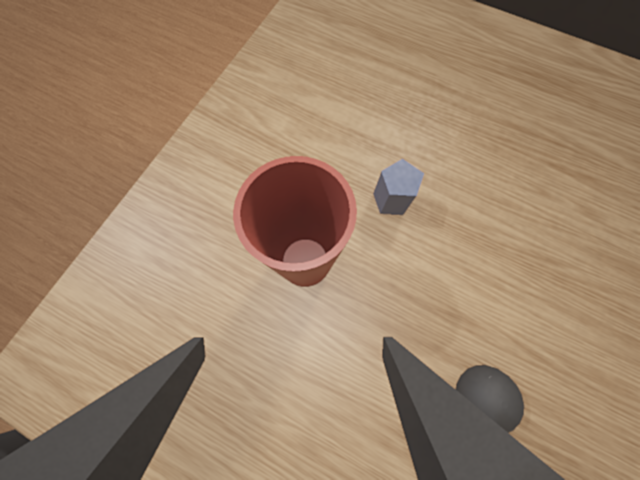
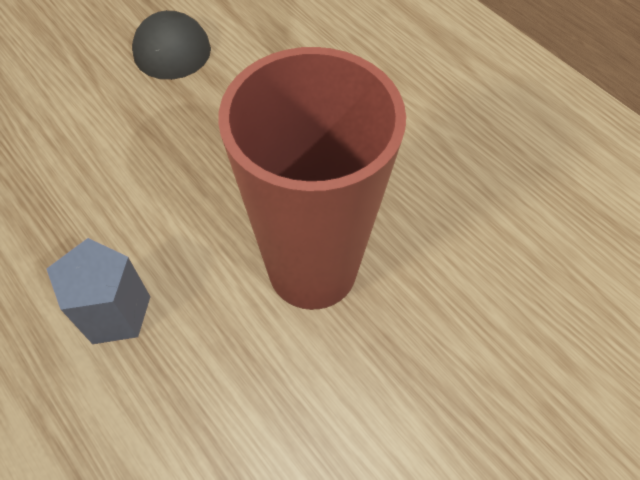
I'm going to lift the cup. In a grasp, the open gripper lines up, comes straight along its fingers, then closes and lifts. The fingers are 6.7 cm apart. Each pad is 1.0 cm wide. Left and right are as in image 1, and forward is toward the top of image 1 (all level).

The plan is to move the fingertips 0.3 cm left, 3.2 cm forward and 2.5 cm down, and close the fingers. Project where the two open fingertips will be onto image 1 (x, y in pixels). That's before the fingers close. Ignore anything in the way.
(223, 274) and (361, 274)

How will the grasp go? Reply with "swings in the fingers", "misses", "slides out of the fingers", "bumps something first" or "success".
slides out of the fingers

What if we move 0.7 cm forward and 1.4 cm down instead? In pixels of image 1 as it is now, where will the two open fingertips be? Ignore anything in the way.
(218, 328) and (375, 328)

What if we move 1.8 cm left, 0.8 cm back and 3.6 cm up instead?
(82, 385) and (343, 385)

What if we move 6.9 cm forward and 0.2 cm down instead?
(223, 184) and (372, 184)

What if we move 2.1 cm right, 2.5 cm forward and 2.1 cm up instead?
(254, 270) and (452, 270)
